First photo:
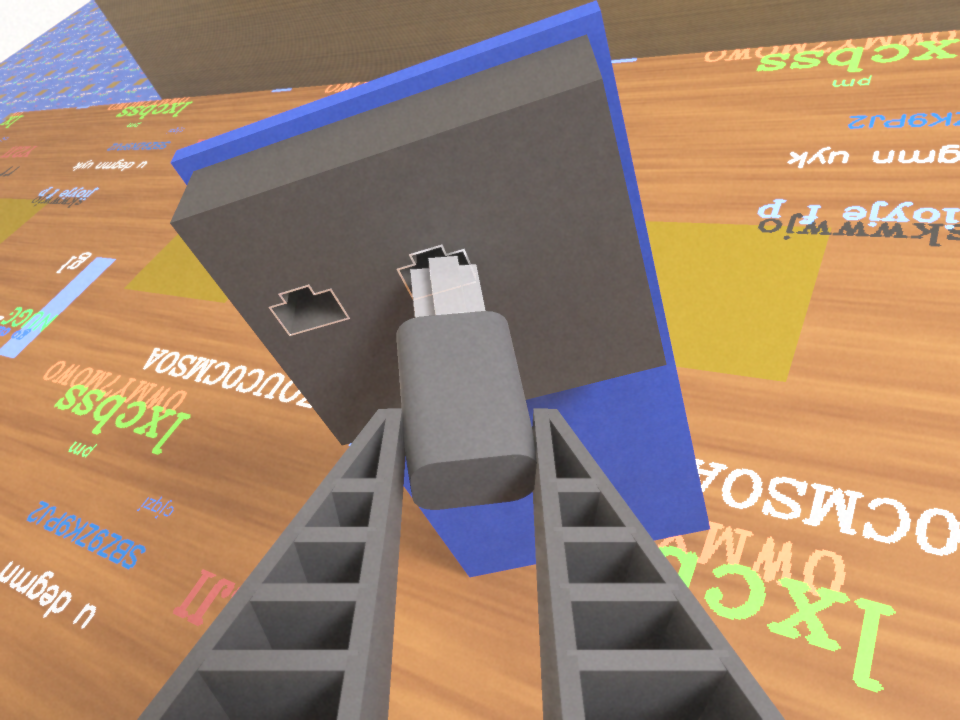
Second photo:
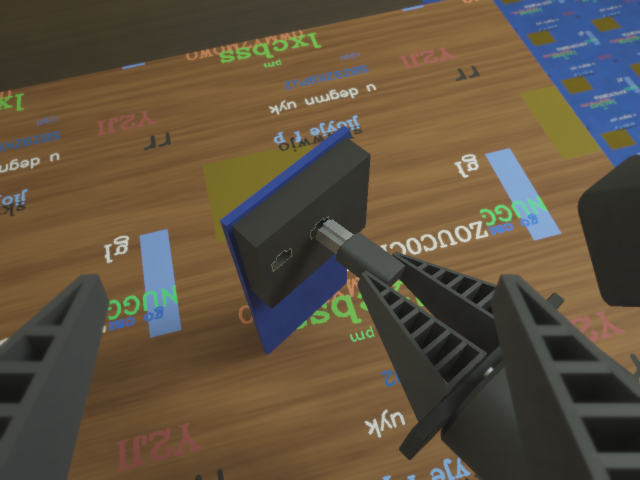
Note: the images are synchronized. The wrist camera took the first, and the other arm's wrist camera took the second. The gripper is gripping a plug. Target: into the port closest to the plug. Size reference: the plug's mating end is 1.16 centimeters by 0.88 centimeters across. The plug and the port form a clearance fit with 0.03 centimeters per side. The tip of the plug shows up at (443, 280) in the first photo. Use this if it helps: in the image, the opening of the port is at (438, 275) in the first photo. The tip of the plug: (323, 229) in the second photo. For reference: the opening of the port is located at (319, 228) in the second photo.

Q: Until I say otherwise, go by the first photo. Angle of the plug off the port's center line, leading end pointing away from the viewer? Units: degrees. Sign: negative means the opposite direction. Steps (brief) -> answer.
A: If it were straight, the plug would be seen about 39° from end-on
It's seen about 40° from end-on
Its rear end leans 40 - 39 = 1° away from the viewer, so its leading end points toward the viewer
So: -1
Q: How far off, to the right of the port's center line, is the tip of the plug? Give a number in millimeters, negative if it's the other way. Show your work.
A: Leading end at (443, 280), port at (438, 275)
Gap along the axis ≈ 1.8 mm
Pushed straight in, it lands at (443, 274)
Its miss has a component of 5.9 px to the right
Scale that way ≈ 5.53 px/mm
Offset = 5.9 / 5.53 = 1.1 mm
So: 1.1
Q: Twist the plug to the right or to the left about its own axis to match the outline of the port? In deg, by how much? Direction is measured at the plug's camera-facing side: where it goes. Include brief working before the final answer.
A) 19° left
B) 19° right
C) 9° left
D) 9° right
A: Across its leading end, its midline runs from (411, 283) to (475, 277)
Matched to the port, that would run from (413, 291) to (474, 269)
So it's rolled about 19° to the right
So: A
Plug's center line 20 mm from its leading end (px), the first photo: (455, 360)
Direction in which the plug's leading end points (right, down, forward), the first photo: [-0.13, -0.71, 0.69]
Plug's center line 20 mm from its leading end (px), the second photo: (354, 251)
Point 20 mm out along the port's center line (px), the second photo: (348, 251)
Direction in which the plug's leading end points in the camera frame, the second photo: [-0.75, -0.56, 0.34]
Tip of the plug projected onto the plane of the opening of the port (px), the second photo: (321, 226)
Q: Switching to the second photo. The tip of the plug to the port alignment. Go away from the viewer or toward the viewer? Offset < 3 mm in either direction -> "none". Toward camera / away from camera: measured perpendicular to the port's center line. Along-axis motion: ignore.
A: none
